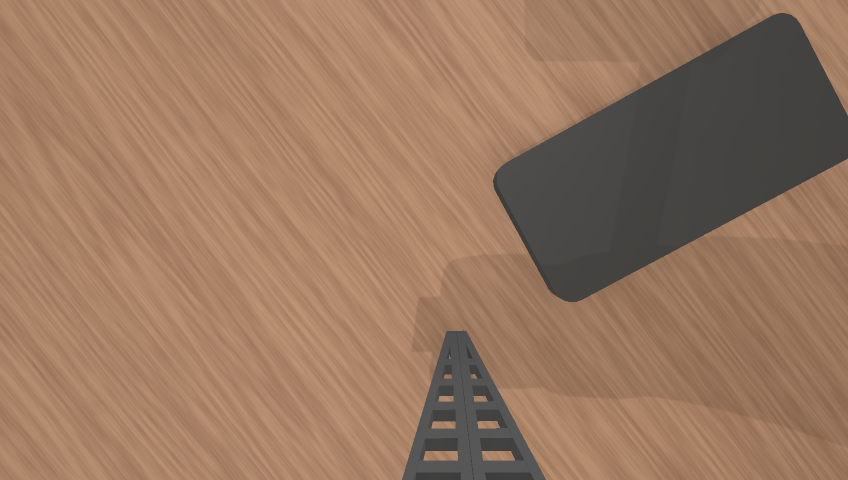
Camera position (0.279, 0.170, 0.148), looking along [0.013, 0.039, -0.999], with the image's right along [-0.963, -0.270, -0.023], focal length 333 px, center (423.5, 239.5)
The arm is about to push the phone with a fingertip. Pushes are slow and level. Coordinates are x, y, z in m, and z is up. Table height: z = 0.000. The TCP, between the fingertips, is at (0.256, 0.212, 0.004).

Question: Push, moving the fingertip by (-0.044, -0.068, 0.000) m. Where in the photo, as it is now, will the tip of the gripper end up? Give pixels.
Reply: (600, 210)

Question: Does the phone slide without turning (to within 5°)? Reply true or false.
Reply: true
